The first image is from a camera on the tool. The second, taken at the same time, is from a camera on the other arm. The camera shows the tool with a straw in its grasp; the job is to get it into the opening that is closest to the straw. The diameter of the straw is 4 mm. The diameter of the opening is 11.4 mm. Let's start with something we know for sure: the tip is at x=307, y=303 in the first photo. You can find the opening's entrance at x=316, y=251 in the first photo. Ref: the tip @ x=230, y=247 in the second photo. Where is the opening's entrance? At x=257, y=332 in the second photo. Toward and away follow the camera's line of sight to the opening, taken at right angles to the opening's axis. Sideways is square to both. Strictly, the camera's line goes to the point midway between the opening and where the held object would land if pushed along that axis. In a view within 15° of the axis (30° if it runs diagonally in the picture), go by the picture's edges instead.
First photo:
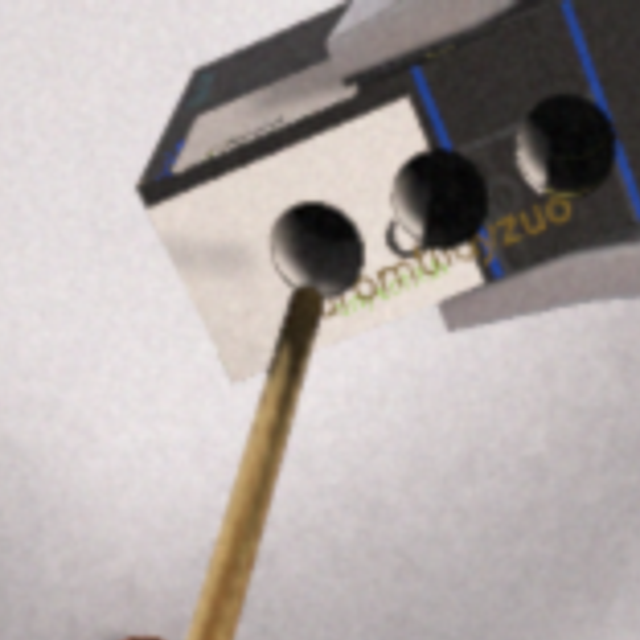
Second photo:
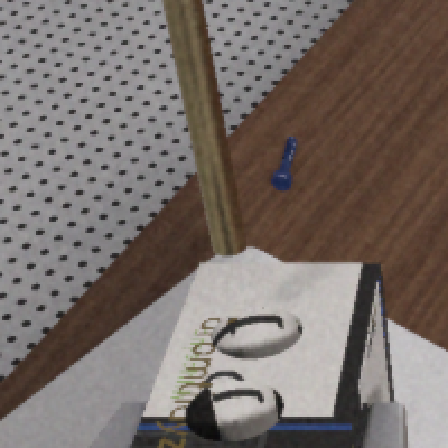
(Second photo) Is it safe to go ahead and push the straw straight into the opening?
Yes. It's lined up and straight, so guide it straight in.
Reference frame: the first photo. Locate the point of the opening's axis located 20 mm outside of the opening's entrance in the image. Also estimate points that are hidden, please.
x=298, y=315
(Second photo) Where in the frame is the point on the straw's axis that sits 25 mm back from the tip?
x=189, y=38
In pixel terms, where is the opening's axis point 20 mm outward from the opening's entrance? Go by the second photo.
x=230, y=186
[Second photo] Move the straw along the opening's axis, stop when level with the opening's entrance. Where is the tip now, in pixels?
x=246, y=329
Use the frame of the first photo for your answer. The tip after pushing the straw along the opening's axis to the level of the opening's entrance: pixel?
x=317, y=265
